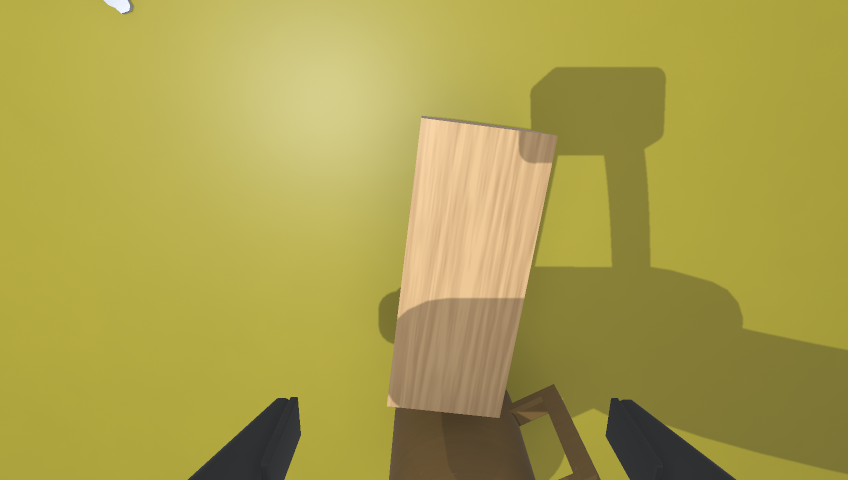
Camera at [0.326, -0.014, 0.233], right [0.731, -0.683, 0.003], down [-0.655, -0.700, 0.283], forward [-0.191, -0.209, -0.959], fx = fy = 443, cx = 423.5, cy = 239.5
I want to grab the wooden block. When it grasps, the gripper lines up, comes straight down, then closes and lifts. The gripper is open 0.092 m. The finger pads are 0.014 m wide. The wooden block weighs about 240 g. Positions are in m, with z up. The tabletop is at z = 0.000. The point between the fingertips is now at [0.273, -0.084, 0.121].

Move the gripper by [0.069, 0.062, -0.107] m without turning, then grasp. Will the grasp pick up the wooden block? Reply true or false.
false

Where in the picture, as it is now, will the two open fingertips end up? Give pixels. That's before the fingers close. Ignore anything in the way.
[362, 97] and [557, 99]

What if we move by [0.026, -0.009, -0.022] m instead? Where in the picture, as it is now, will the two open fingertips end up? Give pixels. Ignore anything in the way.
[388, 344] and [658, 346]

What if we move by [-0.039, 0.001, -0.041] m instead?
[260, 403] and [489, 404]

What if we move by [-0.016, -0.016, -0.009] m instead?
[310, 456] and [586, 457]
